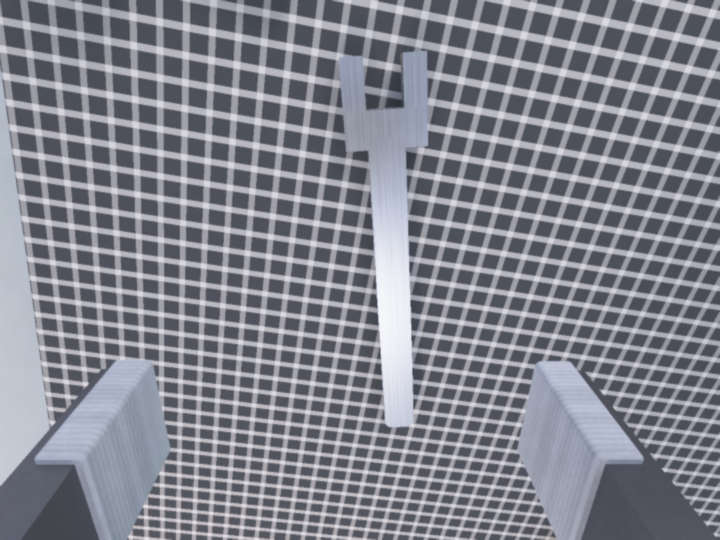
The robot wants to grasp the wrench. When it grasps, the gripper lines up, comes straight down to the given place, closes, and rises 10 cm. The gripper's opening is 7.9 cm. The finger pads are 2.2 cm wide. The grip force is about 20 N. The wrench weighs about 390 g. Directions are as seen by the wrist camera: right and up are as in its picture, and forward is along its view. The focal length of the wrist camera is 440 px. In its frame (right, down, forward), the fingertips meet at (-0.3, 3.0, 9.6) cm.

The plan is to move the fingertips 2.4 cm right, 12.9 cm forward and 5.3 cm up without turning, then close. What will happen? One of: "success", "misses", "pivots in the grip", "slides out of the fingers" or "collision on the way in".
misses
